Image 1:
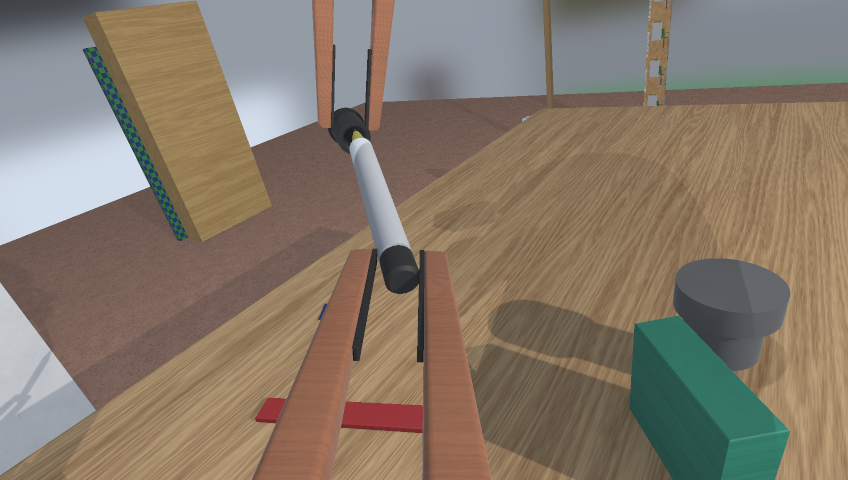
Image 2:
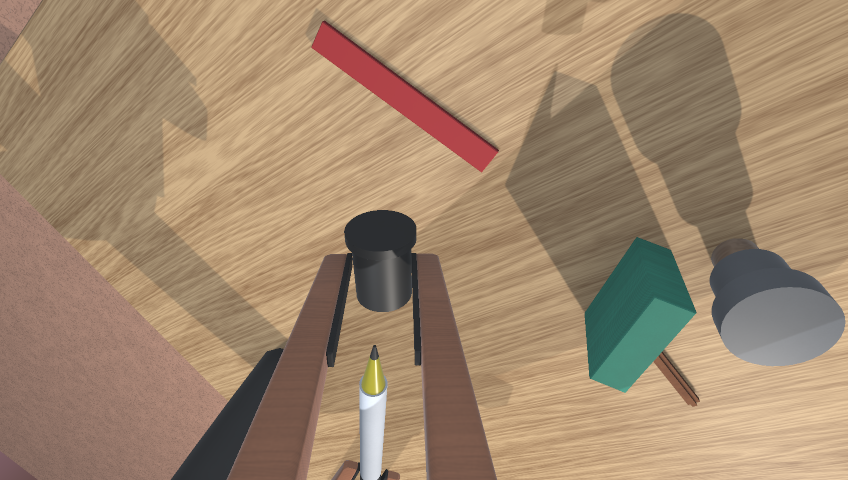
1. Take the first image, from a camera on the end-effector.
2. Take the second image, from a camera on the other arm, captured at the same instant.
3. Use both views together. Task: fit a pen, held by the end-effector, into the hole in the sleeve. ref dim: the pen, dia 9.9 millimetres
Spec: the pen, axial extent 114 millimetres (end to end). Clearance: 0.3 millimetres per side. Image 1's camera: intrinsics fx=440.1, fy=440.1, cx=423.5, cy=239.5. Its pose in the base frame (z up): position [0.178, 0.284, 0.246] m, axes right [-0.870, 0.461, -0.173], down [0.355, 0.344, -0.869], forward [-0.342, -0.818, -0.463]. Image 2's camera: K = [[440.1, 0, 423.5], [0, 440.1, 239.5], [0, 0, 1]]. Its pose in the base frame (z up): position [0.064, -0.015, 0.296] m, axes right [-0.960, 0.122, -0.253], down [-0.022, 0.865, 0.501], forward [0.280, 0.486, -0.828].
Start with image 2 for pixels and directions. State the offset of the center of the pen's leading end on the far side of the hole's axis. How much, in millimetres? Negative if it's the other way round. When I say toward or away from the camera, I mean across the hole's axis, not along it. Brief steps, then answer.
Image 2: leading end at [374, 346], hole at [384, 292]
Image 1: leading end at [354, 129], hole at [354, 138]
Let g be the gap along the axis, d the offset away from image 2's camera, and s the offset to the right in image 2
s ≈ -4.2 mm
In image 2 it looks 16.8 mm out along the axis: 0.73 g - 0.68 d - 0.01 s = 16.8
In image 1 it looks -3.0 mm out along the axis: 0.33 g + 0.68 d + 0.66 s = -3.0
Solving: g = 15.6 mm, d = -7.9 mm
=> -7.9
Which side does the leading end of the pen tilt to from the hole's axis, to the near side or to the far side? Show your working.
Leading end at [374, 346]
50 mm back along its center line: [372, 419]
If it were straight, that would be at [381, 432]
The difference has a component of 13.2 px to the far side
At about 2.38 px/mm, that's 13.2 / 2.38 = 5.5 mm
Its back end leans asin(5.5 / 50) = 6° that way, so its leading end points to the near side
=> Near side
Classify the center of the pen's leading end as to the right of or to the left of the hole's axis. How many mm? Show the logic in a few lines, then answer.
Leading end at [374, 346], hole at [384, 292]
Gap along the axis ≈ 15.5 mm
Pushed straight in, it lands at [371, 311]
Its miss has a component of 13.9 px left
Scale that way ≈ 3.3 px/mm
Offset = 13.9 / 3.3 = 4.2 mm
=> Left, 4.2 mm
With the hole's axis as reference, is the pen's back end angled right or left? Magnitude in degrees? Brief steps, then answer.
Leading end at [374, 346]
50 mm back along its center line: [372, 419]
If it were straight, that would be at [381, 432]
The difference has a component of 8.9 px left
At about 2.59 px/mm, that's 8.9 / 2.59 = 3.4 mm
Its back end leans asin(3.4 / 50) = 4° that way, so its leading end points right
=> Left, 4°
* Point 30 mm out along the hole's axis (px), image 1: [367, 156]
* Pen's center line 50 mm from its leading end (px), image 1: [369, 176]
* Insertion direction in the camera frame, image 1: [-0.33, -0.47, 0.82]
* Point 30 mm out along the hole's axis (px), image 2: [387, 354]
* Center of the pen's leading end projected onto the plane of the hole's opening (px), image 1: [348, 121]
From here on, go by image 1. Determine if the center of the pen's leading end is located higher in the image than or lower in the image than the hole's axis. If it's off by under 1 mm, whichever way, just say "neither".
Higher
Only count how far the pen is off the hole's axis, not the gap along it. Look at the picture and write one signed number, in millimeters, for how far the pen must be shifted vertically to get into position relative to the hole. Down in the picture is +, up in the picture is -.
+8.7 mm
